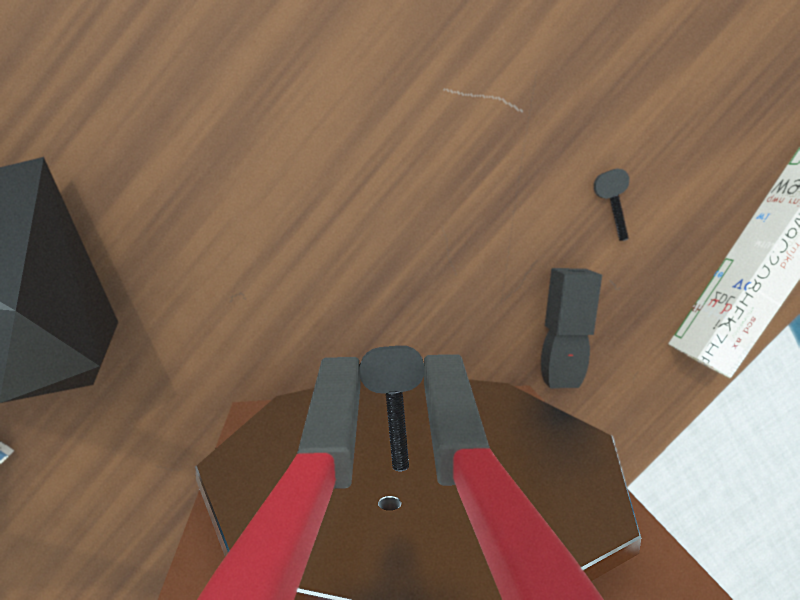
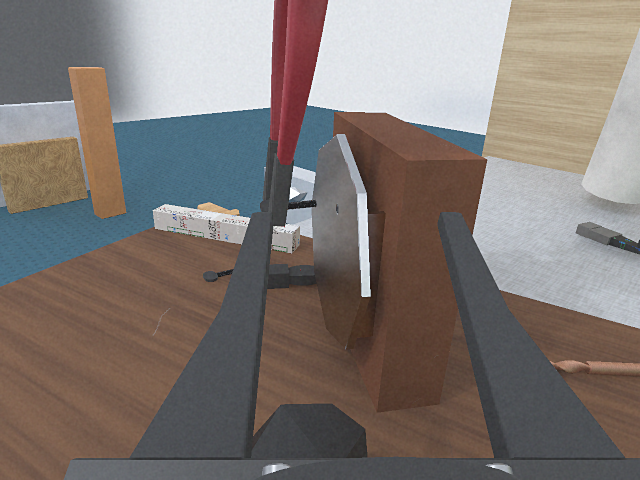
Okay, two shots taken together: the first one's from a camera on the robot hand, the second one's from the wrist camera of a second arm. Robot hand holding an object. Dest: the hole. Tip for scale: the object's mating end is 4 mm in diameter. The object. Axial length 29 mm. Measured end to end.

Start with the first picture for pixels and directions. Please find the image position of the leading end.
[400, 467]
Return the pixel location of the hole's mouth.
[389, 503]
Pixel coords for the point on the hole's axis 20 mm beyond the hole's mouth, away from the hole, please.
[389, 427]
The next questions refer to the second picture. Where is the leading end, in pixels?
[315, 203]
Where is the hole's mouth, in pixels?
[337, 209]
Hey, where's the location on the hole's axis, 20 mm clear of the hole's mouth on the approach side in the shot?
[299, 210]
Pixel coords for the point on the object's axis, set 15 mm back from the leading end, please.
[287, 206]
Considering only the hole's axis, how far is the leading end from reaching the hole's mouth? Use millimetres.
11.2 mm
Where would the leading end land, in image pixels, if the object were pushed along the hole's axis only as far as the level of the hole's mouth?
[336, 202]
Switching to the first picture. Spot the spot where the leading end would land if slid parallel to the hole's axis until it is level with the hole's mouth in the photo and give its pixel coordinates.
[400, 509]
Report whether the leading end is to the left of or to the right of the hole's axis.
right
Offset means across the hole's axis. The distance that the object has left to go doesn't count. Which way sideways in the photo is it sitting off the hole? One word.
right
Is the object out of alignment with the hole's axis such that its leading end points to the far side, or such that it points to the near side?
near side
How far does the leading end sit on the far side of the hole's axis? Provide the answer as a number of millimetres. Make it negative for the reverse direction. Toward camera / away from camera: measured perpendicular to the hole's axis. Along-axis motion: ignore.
-2.4
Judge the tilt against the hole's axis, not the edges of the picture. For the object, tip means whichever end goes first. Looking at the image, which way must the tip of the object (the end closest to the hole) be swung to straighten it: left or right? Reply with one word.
left
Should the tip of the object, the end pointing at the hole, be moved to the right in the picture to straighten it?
No
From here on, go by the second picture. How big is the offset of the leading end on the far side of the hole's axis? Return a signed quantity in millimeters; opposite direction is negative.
1.2
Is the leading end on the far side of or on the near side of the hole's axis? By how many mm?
1.2 mm to the far side
